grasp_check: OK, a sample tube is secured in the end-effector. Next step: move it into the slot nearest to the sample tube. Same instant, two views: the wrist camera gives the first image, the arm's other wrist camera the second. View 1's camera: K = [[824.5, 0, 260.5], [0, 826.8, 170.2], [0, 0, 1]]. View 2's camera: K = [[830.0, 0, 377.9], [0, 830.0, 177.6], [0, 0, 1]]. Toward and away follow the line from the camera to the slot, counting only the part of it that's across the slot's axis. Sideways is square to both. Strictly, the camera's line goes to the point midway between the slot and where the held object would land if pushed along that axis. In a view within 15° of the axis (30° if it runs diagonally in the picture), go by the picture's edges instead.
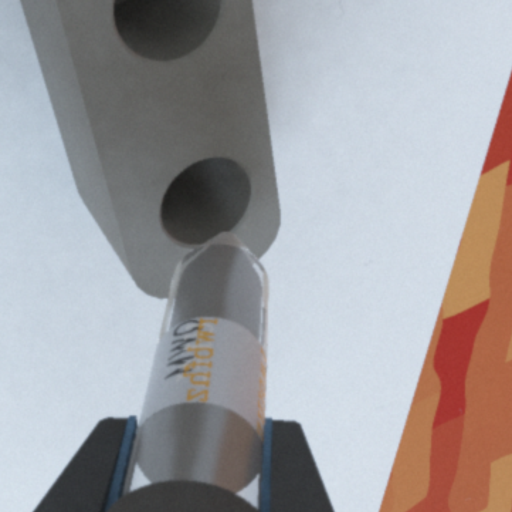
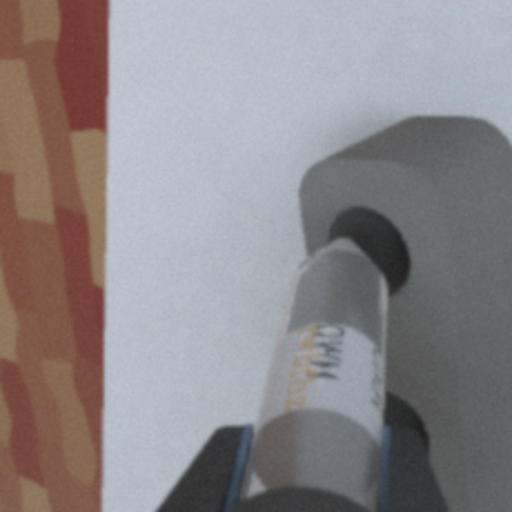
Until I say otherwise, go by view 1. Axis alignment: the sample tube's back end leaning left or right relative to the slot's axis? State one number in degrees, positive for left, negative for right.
22
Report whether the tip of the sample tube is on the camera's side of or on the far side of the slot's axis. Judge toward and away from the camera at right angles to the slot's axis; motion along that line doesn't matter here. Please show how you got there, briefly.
View 1: tip at (226, 241), slot at (208, 203)
View 2: tip at (344, 247), slot at (366, 254)
Let g be the gap along the axis, d the offset away from view 1's camera, and s the offset to the right in view 1
s ≈ -2.5 mm
In view 1 it looks 9.3 mm out along the axis: 0.64 g + 0.77 d + 0.01 s = 9.3
In view 2 it looks -4.2 mm across the axis (down is positive): -0.98 d - 0.19 s = -4.2
Solving: g = 8.8 mm, d = 4.8 mm
Answer: far side
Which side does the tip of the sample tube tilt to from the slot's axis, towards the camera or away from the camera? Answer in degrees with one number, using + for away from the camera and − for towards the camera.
21
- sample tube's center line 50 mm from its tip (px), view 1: (207, 387)
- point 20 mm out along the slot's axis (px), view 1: (247, 247)
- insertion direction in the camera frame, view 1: [-0.47, -0.45, 0.76]
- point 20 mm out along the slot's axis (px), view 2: (317, 288)
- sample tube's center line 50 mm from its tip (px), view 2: (324, 394)
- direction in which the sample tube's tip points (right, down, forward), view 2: [0.03, -0.43, 0.90]
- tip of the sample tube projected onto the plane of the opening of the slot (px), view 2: (365, 233)
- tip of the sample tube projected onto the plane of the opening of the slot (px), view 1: (210, 222)
